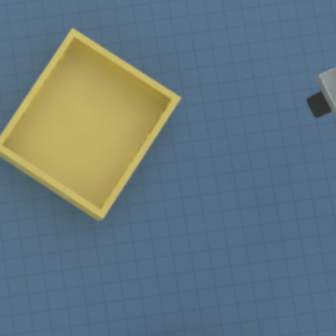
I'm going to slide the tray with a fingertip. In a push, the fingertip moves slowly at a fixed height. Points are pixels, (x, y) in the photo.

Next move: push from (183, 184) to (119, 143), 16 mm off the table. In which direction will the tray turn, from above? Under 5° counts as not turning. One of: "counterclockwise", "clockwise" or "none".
none
